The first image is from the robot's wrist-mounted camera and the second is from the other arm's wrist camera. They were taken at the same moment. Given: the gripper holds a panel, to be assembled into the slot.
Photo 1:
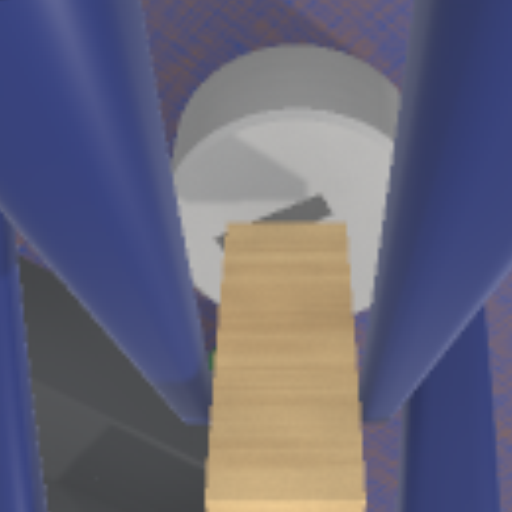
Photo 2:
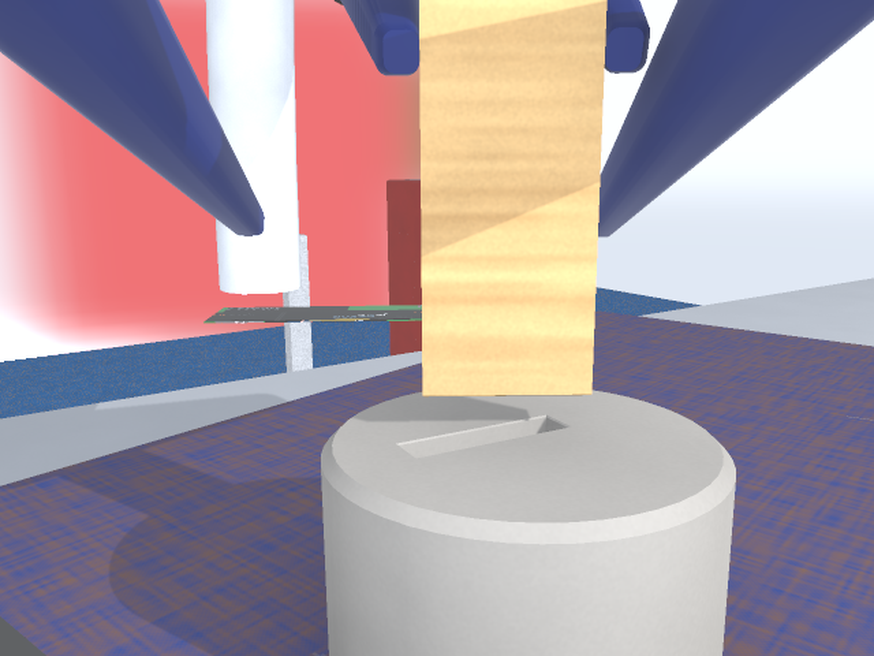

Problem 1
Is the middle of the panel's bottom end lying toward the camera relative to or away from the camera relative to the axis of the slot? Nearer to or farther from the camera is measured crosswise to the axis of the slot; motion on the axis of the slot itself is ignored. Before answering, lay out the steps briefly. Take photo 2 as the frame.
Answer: Photo 2: tip at [505, 391], slot at [486, 435]
Photo 1: tip at [286, 231], slot at [272, 226]
Let g be the gap along the axis, d the offset away from photo 2's camera, and s the offset to the right in photo 2
s ≈ 3.2 mm
In photo 2 it looks 7.5 mm out along the axis: 0.94 g + 0.34 d = 7.5
In photo 1 it looks 1.1 mm out along the axis: 0.59 g - 0.81 d + 0.04 s = 1.1
Solving: g = 6.7 mm, d = 3.7 mm
=> away

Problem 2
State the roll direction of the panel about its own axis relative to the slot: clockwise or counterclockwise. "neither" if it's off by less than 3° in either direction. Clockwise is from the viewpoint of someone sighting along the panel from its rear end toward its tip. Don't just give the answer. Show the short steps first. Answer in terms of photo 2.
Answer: Across its tip, its midline runs from [422, 392] to [588, 390]
Matched to the slot, that would run from [431, 403] to [572, 380]
So it's rolled about 27° clockwise
=> clockwise
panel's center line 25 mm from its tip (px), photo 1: [286, 297]
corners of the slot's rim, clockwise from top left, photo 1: [213, 238], [320, 194], [332, 215], [227, 257]
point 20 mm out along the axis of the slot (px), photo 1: [270, 276]
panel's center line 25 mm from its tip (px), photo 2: [507, 247]
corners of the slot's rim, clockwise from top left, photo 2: [398, 443], [546, 415], [569, 426], [416, 457]
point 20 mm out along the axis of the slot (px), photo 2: [486, 320]
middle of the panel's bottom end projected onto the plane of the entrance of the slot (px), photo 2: [505, 428]
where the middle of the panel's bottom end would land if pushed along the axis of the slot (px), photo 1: [286, 215]
